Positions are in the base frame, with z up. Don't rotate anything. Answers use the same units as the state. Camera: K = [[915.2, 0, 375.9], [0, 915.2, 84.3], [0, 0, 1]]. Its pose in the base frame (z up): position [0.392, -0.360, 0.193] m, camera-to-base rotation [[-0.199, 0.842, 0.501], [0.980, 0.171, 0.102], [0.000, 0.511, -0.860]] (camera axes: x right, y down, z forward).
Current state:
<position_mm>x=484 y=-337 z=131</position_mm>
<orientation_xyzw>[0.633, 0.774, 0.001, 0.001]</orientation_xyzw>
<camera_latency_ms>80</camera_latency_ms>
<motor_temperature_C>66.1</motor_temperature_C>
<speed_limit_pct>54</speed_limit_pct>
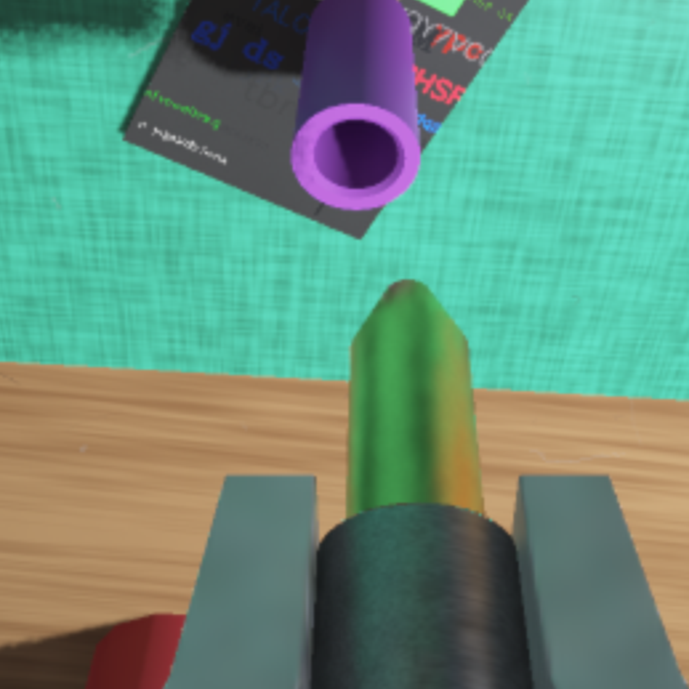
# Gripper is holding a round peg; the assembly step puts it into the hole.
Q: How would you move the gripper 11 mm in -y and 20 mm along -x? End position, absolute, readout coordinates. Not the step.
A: x=464 y=-348 z=131

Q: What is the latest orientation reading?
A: [0.633, 0.774, 0.001, 0.001]

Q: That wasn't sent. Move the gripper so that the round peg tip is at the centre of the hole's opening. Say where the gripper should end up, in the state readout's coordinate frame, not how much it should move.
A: x=494 y=-343 z=87
